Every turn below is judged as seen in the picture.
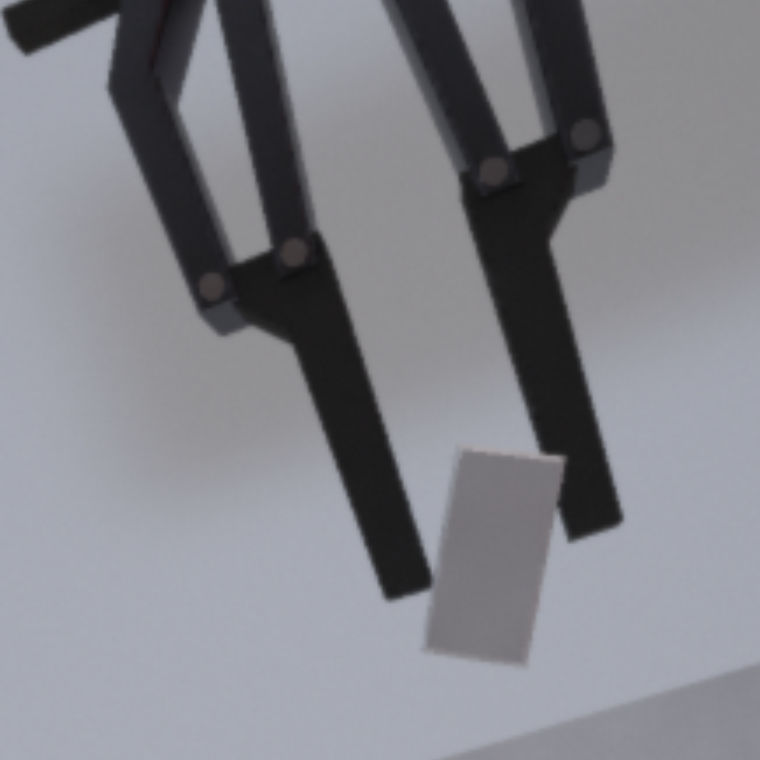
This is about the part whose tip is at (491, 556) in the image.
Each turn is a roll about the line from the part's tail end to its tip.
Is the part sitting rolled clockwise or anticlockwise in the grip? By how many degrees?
Clockwise, 27°
